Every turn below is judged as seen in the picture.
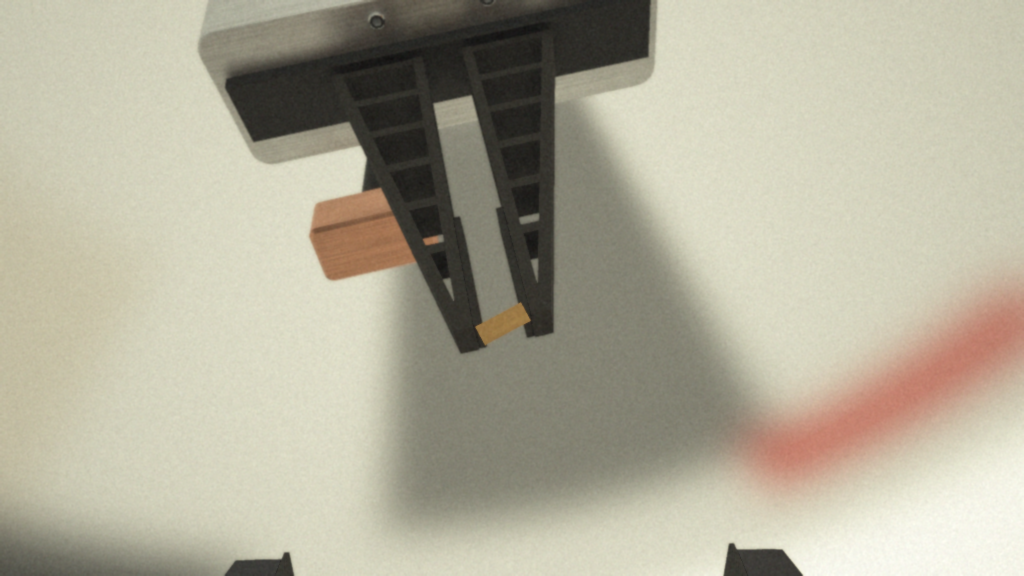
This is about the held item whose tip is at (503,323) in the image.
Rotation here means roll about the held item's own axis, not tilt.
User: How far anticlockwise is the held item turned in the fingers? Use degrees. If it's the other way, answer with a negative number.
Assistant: 16
